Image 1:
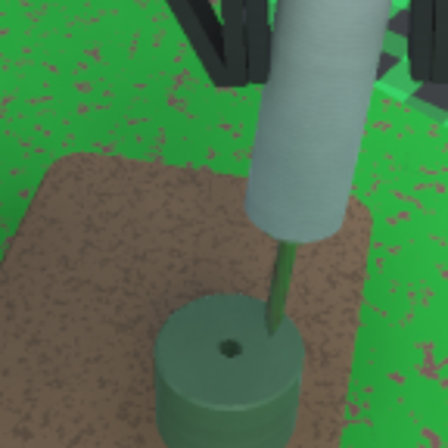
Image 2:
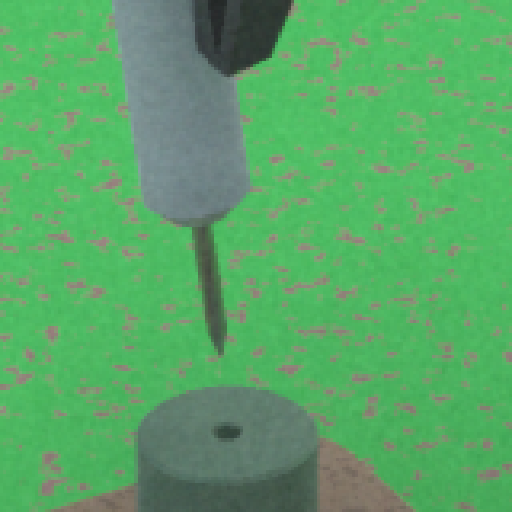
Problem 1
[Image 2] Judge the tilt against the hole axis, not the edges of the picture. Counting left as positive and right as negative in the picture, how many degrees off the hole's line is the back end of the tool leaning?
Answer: 6.9°

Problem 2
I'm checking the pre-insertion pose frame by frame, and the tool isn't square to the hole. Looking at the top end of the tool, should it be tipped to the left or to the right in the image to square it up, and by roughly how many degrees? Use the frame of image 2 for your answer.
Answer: To the right, about 6.9°

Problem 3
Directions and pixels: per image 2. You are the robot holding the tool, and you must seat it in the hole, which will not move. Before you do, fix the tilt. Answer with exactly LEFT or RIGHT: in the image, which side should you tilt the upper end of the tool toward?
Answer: RIGHT

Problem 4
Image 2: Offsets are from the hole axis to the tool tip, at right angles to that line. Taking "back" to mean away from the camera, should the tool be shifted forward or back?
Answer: forward
